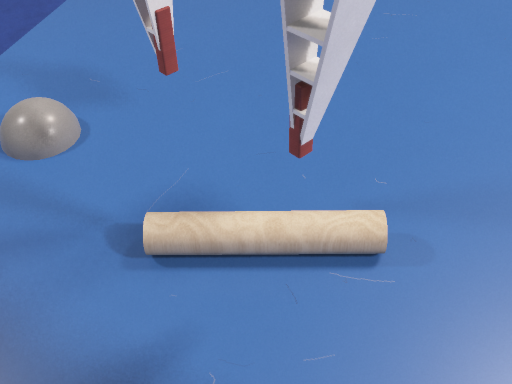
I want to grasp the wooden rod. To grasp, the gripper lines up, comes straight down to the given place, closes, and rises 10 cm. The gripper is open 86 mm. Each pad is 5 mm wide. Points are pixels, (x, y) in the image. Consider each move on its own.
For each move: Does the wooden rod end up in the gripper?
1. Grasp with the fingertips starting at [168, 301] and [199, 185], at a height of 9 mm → Yes.
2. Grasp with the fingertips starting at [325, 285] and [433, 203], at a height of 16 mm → No.
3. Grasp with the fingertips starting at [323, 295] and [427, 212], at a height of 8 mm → No.
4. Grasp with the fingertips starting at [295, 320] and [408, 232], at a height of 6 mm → No.
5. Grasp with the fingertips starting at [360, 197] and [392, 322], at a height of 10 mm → Yes.
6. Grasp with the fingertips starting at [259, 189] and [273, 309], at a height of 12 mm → Yes.
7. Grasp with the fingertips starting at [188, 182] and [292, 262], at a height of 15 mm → No.
